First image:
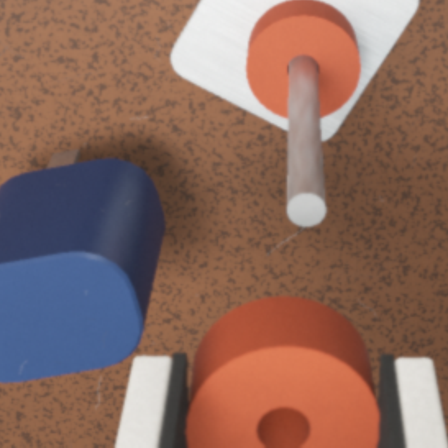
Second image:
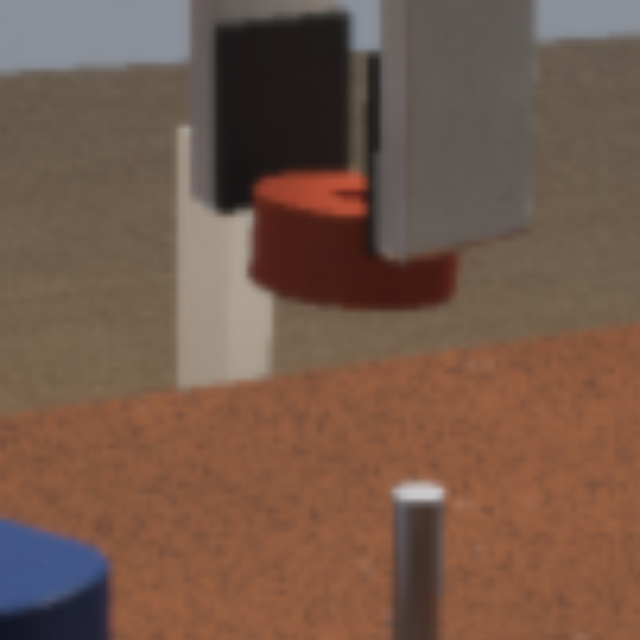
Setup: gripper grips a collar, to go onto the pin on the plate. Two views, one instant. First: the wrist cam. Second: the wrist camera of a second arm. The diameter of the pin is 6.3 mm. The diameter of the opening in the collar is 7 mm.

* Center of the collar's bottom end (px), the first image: [281, 372]
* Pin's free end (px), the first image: [306, 210]
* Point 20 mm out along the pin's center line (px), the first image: [308, 288]
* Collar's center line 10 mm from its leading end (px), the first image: [283, 424]
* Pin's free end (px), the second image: [419, 492]
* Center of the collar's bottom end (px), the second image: [352, 284]
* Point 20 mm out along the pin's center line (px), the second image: [424, 335]
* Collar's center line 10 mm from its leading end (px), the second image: [359, 202]
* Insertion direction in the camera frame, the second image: [-0.03, 0.98, 0.18]
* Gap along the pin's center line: 27 mm
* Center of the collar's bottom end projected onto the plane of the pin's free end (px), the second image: [347, 500]
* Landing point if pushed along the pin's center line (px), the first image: [283, 254]
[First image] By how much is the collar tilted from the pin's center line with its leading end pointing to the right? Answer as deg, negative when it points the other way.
-2.0
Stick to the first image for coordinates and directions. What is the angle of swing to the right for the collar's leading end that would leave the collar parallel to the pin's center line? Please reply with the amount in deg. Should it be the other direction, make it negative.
2.0
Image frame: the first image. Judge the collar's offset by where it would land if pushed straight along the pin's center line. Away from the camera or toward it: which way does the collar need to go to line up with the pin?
toward
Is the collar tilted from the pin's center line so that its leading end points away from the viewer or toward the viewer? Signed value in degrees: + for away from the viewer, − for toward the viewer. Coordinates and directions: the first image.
3.3
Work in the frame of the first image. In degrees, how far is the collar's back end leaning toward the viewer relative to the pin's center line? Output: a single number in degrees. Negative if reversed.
3.3
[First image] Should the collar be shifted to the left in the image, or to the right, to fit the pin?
It should be shifted to the right.
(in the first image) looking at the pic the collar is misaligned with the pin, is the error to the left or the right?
to the left
